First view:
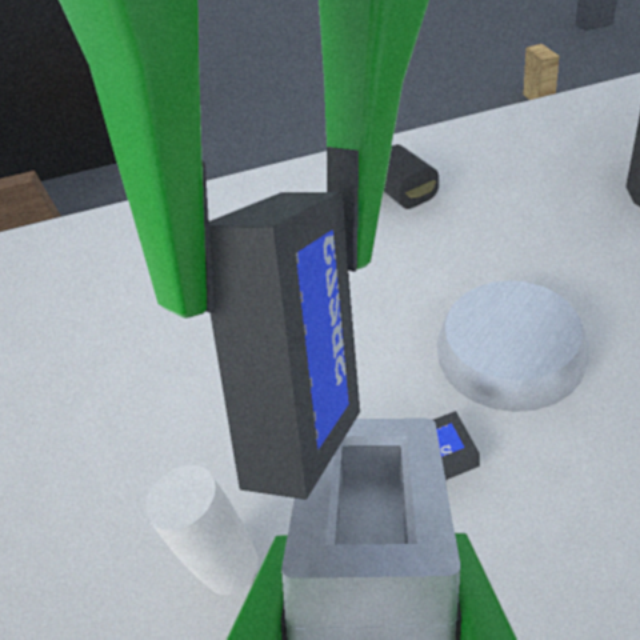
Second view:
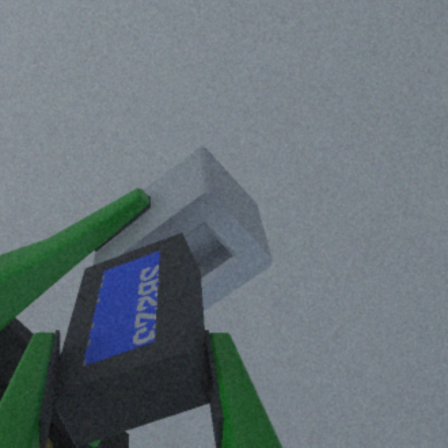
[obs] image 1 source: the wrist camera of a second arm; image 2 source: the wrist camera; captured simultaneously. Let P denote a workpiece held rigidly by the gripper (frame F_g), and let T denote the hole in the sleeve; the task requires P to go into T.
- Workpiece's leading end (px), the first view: (306, 448)
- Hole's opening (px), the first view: (371, 483)
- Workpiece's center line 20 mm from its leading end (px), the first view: (292, 337)
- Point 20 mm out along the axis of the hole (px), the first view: (371, 384)
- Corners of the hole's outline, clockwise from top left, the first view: (341, 440), (400, 439), (408, 537), (334, 538)
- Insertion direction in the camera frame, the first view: [-0.01, 0.93, 0.36]
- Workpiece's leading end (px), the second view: (142, 269)
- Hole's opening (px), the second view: (179, 271)
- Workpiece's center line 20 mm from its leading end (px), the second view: (137, 323)
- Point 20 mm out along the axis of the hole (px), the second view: (180, 327)
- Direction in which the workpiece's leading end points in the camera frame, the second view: [0.04, -0.23, 0.97]
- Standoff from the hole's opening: 9 mm
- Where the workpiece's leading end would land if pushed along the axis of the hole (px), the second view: (144, 247)
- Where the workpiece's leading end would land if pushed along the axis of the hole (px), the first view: (308, 492)
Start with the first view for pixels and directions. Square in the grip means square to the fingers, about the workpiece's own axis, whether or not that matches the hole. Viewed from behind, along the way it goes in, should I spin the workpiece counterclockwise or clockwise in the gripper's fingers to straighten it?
clockwise
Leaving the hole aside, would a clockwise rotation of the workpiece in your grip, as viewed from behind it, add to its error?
No
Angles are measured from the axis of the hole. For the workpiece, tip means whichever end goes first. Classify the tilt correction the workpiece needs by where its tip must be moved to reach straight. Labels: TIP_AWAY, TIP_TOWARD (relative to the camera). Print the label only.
TIP_AWAY
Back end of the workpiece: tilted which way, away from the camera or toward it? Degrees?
Away from the camera, 3°
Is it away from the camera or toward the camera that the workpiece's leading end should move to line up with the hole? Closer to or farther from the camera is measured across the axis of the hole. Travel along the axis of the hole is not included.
Away
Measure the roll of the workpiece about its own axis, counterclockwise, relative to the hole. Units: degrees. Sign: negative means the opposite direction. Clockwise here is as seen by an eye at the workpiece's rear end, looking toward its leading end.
-17
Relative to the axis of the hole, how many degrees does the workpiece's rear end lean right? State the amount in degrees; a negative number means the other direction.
-4
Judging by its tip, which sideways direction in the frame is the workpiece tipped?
Right
